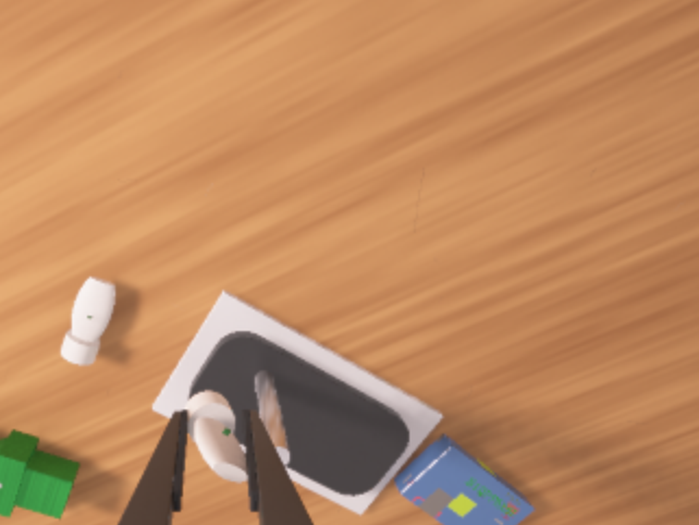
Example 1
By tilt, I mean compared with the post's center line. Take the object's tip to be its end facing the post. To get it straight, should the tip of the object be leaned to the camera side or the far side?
Lean it 2.2° to the camera side.
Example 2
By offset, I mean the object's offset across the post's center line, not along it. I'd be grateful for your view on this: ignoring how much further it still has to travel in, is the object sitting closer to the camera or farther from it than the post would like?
closer
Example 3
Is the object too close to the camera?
Yes.
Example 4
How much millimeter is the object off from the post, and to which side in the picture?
19 mm to the left
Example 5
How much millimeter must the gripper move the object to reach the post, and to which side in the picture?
19 mm to the right
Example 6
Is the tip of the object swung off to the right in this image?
No.
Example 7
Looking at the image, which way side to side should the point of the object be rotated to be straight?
Right
